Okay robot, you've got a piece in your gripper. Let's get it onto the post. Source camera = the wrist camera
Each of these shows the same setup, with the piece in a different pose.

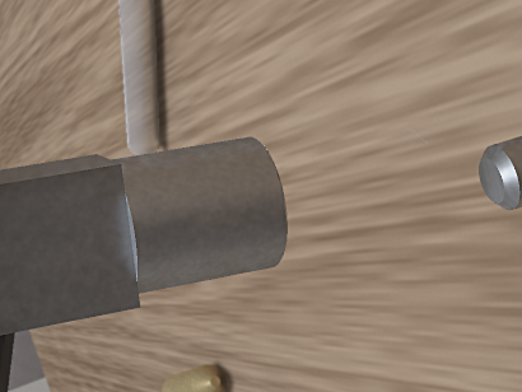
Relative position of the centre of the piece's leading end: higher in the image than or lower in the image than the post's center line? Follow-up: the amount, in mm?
5.7 mm higher
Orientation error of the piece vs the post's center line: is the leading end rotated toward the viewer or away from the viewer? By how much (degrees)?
6° away
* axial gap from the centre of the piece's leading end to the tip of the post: 26.5 mm

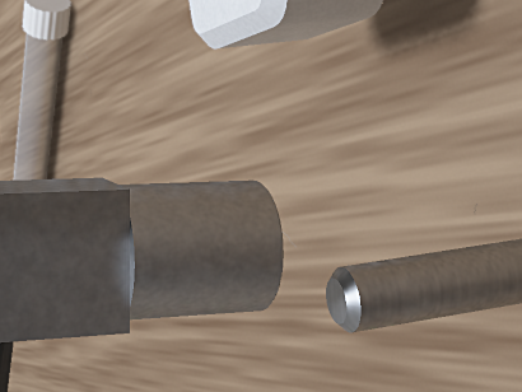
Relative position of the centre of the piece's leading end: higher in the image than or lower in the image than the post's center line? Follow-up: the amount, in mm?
8.0 mm higher
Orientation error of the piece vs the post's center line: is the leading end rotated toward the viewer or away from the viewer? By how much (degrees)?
2° away
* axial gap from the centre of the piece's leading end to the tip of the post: 8.7 mm

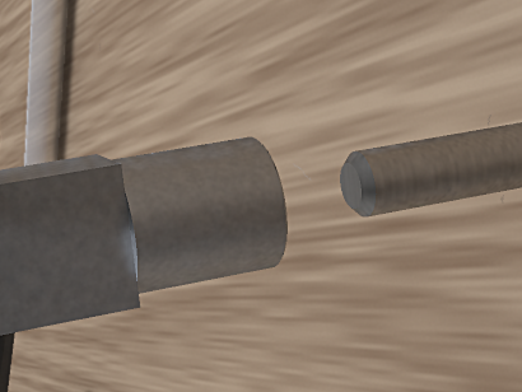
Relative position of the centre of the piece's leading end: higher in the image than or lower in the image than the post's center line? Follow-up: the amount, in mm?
0.0 mm
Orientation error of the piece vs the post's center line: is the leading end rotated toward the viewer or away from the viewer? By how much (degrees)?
0°
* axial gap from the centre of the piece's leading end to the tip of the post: 11.4 mm

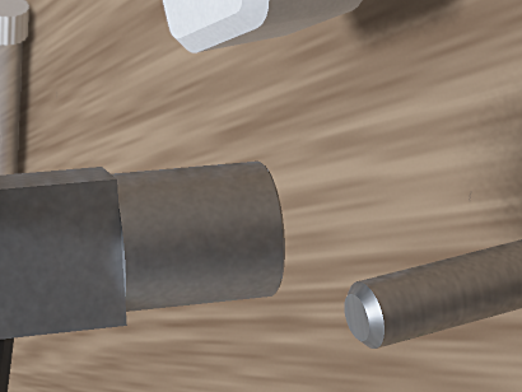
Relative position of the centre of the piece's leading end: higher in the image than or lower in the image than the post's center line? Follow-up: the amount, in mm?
12.4 mm higher
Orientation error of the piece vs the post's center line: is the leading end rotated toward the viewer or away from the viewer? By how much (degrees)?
7° toward
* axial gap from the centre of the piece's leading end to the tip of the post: 8.3 mm

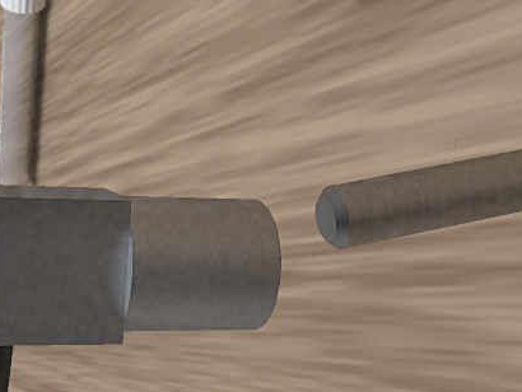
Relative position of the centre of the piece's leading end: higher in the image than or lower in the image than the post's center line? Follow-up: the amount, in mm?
3.6 mm lower
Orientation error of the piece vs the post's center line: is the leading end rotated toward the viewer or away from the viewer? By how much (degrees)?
2° away
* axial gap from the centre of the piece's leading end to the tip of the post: 11.1 mm

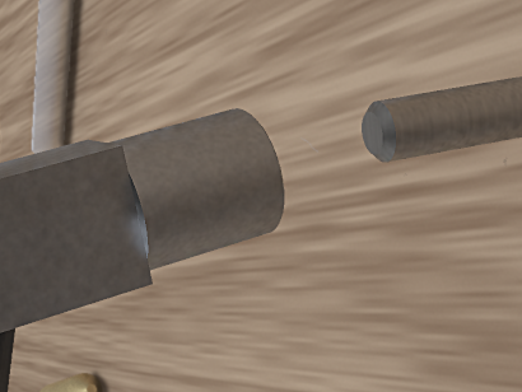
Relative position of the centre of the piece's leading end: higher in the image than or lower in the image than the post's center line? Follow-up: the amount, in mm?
1.9 mm lower
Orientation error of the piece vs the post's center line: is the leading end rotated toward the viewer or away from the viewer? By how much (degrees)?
5° away
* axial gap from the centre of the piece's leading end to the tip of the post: 18.7 mm

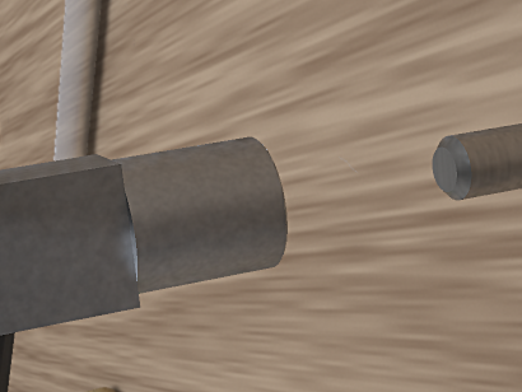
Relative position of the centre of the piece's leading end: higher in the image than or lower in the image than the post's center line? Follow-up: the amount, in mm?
0.0 mm
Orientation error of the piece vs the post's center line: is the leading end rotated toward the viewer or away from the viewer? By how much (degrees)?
0°
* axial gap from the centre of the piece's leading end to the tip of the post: 23.9 mm

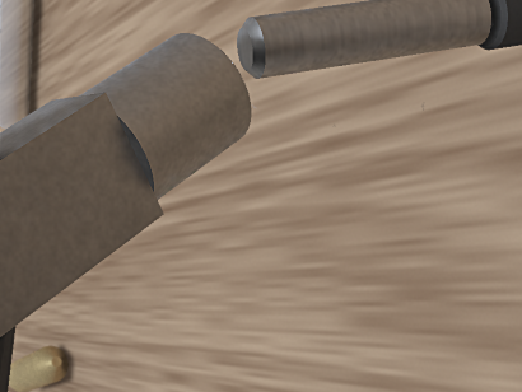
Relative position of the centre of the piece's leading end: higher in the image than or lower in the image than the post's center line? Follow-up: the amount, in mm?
4.1 mm lower
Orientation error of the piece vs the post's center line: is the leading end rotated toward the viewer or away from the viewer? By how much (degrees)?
21° away
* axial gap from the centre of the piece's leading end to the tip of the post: 6.5 mm
